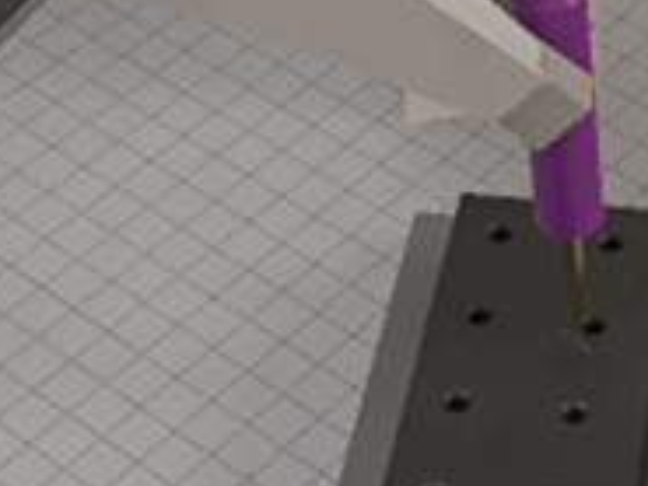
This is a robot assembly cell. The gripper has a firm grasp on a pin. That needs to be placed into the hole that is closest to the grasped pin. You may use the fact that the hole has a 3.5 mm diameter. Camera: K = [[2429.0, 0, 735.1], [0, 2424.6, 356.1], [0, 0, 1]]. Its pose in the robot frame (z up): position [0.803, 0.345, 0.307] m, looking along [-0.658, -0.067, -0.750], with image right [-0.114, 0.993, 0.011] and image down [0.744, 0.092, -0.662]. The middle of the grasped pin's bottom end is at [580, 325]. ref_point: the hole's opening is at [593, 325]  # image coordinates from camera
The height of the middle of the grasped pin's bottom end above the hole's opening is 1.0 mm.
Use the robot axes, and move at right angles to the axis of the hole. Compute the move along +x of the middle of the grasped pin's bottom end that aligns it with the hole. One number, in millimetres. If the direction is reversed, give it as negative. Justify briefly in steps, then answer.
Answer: Move right ≈ 2.0 mm, along [-0.19, 0.98, 0.00]
Move to the far side ≈ 0.9 mm, along [-0.98, -0.19, 0.00]
x: 2.0 × -0.19 + 0.9 × -0.98 = -1.3 mm
So: -1.3
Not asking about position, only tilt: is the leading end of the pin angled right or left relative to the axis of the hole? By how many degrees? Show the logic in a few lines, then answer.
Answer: Leading end at [580, 325]
50 mm back along its center line: [557, 84]
If it were straight, that would be at [567, 87]
The difference has a component of 9.1 px left
At about 7.12 px/mm, that's 9.1 / 7.12 = 1.3 mm
Its top leans asin(1.3 / 50) = 1° that way, so its leading end points right
So: 1° right
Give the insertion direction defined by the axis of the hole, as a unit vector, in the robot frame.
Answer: [0.00, 0.00, -1.00]
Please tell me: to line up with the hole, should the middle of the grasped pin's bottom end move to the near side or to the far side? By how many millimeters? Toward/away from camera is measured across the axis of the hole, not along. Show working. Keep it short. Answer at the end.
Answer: Leading end at [580, 325], hole at [593, 325]
Gap along the axis ≈ 1.0 mm
Pushed straight in, it lands at [580, 330]
Its miss has a component of 4.5 px to the near side
Scale that way ≈ 4.72 px/mm
Offset = 4.5 / 4.72 = 1.0 mm
So: 1.0 mm to the far side
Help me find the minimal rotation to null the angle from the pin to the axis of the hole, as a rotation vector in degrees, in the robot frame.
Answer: [-2, 1, 0]
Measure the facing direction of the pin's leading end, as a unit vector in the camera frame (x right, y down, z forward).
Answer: [0.02, 0.67, 0.74]
